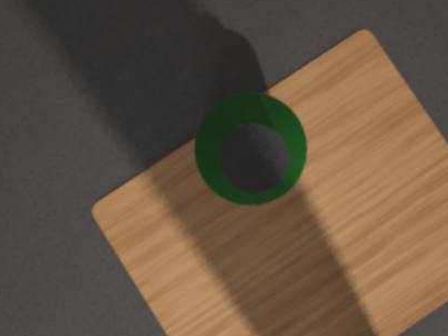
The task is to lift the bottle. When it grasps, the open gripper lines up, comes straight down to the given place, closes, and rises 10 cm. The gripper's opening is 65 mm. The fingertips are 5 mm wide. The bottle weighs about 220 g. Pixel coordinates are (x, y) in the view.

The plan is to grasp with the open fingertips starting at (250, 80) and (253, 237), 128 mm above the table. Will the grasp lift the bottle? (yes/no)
yes
